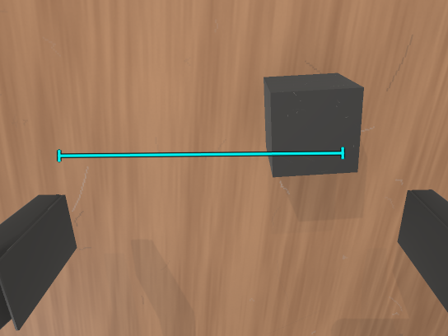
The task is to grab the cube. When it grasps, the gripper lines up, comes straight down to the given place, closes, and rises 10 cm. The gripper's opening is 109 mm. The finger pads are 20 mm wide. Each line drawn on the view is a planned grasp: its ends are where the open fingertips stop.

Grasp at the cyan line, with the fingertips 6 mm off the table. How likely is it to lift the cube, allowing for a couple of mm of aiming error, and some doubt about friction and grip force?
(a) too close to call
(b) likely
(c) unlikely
c
